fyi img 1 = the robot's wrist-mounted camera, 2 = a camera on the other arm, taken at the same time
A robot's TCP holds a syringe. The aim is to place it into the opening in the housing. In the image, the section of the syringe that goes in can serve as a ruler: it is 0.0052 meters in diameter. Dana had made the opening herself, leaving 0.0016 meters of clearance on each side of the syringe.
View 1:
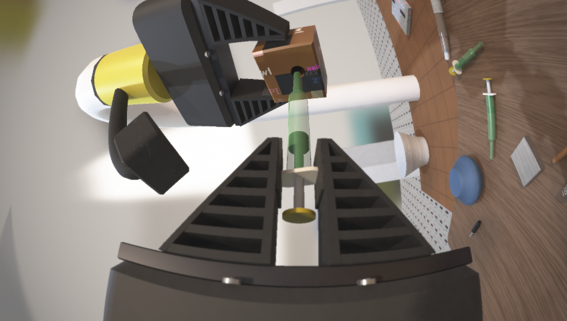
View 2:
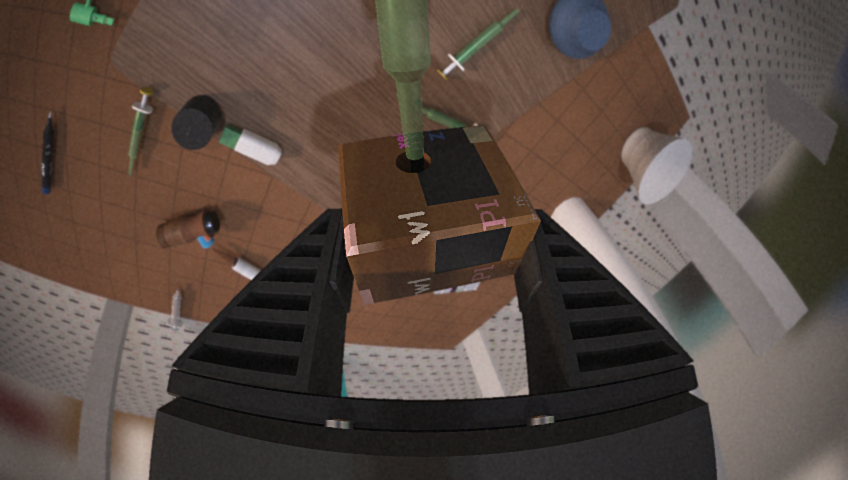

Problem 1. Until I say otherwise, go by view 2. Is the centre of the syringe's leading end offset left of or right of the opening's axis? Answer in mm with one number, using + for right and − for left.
0.5
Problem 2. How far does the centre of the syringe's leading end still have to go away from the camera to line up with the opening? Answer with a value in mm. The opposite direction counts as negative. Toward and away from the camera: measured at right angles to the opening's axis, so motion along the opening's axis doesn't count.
0.0
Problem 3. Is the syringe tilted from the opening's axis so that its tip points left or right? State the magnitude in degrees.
right, 3°
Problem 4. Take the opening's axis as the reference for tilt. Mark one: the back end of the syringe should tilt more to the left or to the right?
right
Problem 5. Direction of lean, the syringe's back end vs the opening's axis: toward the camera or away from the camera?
away
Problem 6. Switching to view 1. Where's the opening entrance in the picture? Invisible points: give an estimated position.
(297, 71)
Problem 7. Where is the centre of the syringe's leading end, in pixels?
(297, 74)
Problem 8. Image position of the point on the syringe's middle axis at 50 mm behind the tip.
(298, 140)
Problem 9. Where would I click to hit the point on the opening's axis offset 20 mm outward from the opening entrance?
(293, 93)
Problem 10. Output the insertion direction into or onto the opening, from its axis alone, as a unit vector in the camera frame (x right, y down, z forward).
[0.16, -0.85, 0.51]
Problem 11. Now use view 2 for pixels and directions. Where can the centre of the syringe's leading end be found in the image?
(415, 155)
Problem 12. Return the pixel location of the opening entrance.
(413, 161)
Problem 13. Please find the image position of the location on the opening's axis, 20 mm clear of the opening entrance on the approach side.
(410, 86)
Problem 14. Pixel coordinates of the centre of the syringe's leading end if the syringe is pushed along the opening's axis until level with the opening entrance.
(415, 161)
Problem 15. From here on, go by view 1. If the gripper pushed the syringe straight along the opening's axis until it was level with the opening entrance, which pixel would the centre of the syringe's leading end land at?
(297, 72)
